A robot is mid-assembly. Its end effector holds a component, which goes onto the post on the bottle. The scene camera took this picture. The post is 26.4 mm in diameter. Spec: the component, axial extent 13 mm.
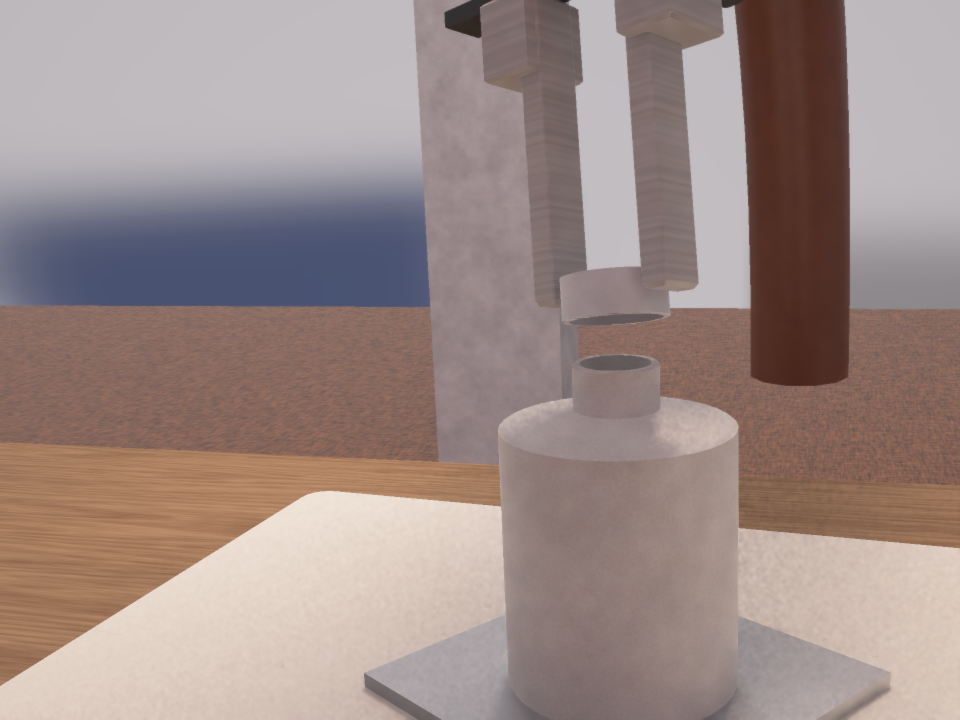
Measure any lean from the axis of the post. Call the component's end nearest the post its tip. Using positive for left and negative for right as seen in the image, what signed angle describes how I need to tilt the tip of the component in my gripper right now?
3°

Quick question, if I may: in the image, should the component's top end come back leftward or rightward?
It should come back 3° rightward.

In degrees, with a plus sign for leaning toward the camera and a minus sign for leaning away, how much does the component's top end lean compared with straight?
-16°

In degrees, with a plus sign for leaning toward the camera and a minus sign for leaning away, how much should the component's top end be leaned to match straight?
+16°
